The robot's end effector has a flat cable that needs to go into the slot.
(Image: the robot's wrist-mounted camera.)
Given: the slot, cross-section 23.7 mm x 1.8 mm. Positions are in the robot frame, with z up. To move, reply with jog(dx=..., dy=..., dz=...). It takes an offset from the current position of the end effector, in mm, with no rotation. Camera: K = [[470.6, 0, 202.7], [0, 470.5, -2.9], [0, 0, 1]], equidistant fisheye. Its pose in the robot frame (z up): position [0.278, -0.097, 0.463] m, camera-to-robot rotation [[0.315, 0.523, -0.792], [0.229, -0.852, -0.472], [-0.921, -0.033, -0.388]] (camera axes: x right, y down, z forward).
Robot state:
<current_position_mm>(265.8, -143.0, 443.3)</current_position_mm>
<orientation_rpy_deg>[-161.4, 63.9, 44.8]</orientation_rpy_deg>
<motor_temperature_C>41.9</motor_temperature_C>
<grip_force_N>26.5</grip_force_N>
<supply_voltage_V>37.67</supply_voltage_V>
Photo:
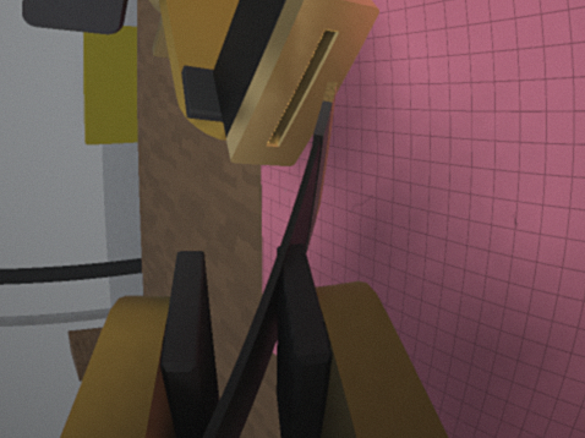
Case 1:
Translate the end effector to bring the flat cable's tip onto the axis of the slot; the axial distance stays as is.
jog(dx=0.0, dy=-0.2, dz=0.1)
